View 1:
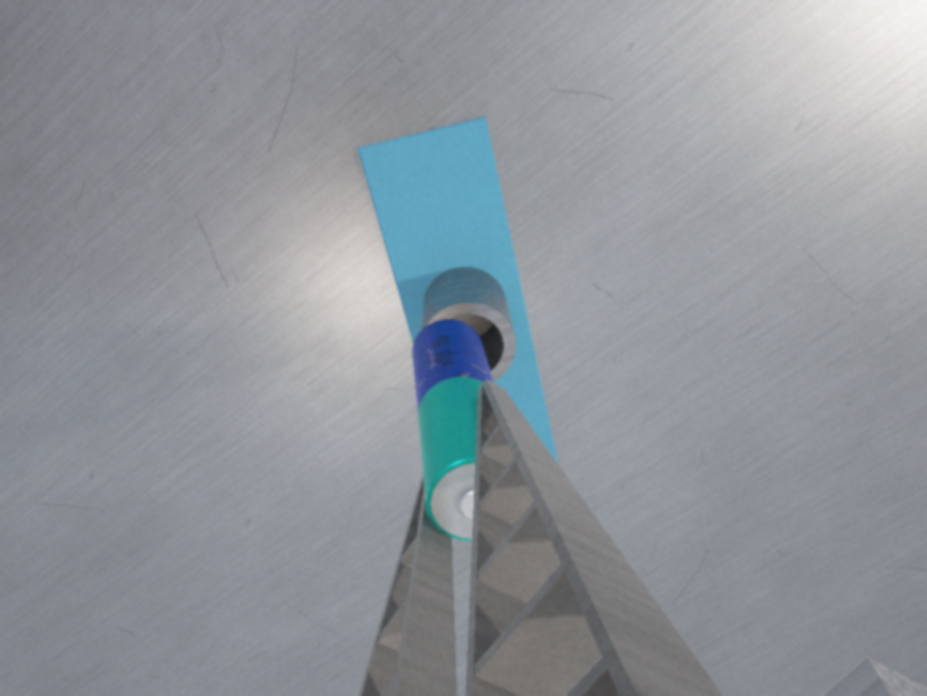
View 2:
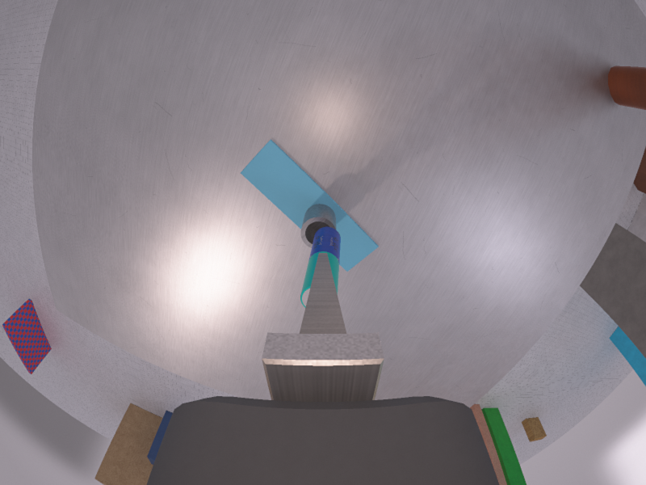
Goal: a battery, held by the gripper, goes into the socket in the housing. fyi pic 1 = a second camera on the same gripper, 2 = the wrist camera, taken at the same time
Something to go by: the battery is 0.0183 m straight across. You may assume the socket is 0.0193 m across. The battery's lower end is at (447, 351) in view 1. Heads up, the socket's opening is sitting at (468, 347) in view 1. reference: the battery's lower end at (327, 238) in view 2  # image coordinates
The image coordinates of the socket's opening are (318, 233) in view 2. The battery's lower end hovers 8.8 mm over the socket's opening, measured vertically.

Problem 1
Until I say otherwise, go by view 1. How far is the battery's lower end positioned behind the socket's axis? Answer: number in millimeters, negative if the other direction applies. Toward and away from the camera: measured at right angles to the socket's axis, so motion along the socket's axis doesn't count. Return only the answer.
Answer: -3.3
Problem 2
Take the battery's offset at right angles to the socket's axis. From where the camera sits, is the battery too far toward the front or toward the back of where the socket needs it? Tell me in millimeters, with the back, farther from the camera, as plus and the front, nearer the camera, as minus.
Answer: -3.3 mm
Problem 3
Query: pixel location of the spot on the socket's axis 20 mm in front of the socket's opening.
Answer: (471, 381)
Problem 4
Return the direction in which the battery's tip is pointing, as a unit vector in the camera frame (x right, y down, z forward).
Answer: [-0.10, -0.41, 0.91]
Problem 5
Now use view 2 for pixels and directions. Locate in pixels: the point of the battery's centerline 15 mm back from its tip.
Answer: (325, 249)
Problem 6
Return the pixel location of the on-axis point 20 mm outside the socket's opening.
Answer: (317, 246)
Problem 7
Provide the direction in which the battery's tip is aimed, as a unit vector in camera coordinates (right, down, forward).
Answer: [0.08, -0.48, 0.88]
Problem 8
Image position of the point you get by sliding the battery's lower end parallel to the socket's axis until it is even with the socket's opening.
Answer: (327, 233)
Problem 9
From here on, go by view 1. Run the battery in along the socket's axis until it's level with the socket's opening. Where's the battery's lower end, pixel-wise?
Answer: (446, 337)
